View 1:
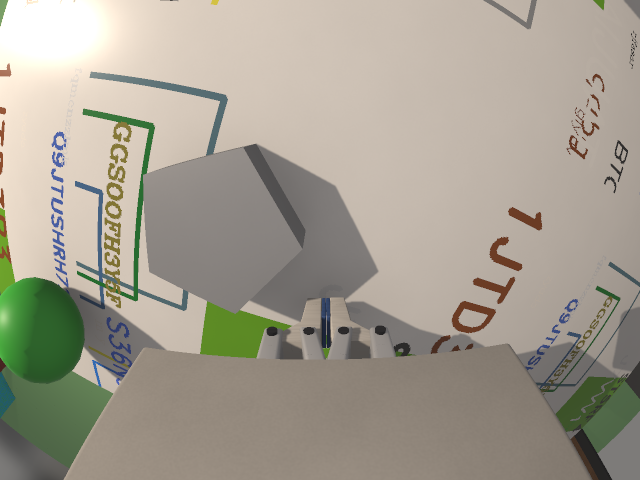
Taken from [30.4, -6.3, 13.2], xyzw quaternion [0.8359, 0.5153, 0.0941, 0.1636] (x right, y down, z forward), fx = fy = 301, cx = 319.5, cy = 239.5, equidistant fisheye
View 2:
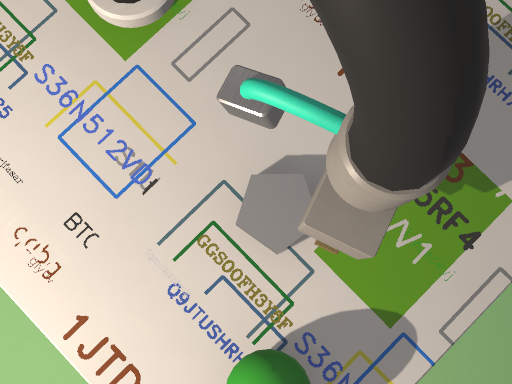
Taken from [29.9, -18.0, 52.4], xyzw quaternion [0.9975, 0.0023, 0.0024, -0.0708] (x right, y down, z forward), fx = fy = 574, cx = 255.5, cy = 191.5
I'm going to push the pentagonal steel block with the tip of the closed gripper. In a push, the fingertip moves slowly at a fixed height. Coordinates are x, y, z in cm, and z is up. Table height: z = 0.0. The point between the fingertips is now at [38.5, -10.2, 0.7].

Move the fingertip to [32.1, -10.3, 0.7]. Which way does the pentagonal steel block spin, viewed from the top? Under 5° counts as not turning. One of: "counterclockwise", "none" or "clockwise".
counterclockwise

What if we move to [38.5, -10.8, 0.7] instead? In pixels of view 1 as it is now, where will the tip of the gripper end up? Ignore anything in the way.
[317, 318]
